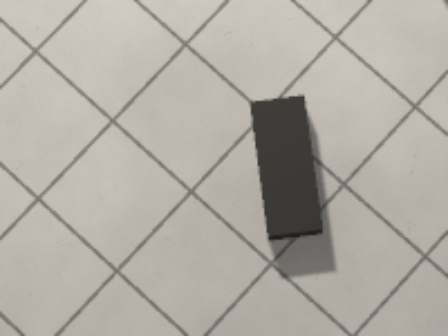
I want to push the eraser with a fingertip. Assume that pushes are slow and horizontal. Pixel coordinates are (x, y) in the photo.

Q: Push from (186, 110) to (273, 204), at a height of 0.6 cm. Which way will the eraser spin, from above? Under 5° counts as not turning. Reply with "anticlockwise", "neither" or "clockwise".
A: anticlockwise
